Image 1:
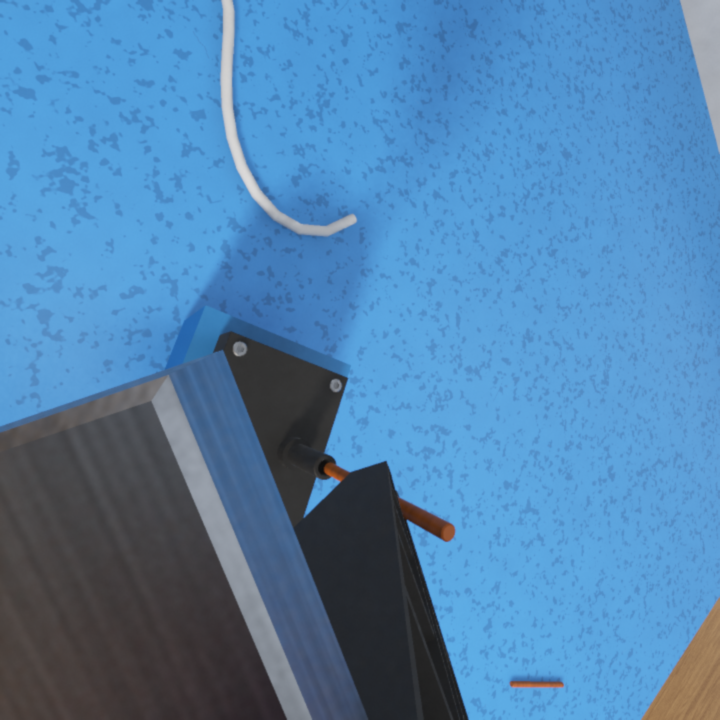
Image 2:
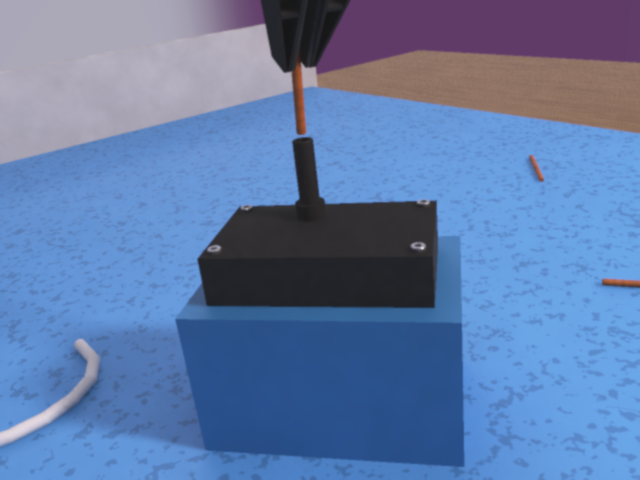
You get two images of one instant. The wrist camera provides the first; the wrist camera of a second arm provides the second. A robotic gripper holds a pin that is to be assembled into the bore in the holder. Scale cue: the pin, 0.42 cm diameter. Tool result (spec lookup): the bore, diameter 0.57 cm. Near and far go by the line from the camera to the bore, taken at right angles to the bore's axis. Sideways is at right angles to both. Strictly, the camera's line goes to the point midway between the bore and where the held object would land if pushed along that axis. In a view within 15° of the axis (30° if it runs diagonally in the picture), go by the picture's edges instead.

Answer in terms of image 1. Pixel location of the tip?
[329, 468]
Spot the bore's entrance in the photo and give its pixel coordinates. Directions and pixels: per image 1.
[325, 467]
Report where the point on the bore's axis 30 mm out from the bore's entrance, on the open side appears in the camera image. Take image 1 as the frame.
[367, 486]
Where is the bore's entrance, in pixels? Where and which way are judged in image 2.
[302, 139]
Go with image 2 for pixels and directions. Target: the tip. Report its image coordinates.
[301, 134]
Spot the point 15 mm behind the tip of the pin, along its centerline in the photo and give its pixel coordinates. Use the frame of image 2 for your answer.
[298, 97]
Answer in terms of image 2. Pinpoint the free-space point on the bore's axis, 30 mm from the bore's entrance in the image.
[293, 66]
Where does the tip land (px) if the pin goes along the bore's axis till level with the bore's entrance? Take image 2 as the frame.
[302, 139]
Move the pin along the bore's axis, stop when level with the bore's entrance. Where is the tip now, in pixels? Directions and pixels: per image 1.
[326, 467]
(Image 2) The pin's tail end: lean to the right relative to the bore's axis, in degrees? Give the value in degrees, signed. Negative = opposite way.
+2
